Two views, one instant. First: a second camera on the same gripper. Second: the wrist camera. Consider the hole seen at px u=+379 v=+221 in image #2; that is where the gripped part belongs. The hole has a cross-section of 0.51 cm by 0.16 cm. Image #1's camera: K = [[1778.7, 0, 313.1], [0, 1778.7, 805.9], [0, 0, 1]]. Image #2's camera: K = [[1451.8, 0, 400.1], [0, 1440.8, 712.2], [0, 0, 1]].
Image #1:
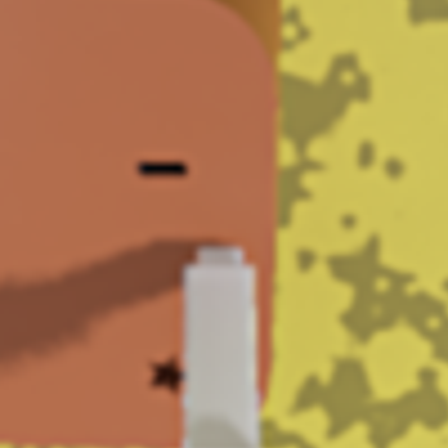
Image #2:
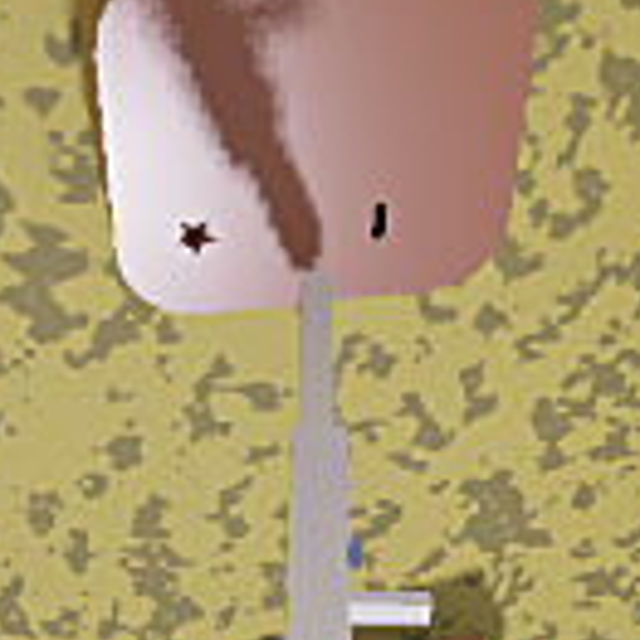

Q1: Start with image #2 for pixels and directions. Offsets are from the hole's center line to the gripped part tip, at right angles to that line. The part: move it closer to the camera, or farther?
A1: Closer
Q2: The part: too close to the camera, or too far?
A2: Too far
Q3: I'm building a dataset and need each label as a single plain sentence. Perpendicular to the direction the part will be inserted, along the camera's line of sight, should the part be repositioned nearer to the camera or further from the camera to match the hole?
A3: It should be repositioned nearer to the camera.
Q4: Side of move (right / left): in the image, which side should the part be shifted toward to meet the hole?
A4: Right
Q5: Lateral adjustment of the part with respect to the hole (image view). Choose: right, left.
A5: Right
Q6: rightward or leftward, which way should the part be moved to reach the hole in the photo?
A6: rightward
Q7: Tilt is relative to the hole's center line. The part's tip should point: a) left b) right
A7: a
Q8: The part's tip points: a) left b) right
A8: b
